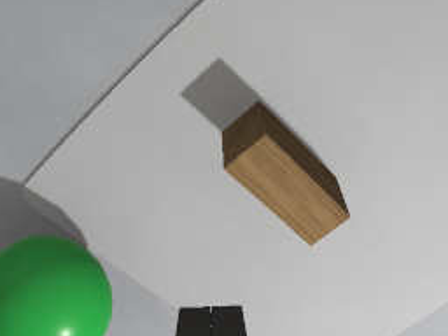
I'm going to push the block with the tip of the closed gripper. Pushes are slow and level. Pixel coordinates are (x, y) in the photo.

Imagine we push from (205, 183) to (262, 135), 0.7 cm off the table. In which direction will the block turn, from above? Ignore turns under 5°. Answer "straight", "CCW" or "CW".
CW
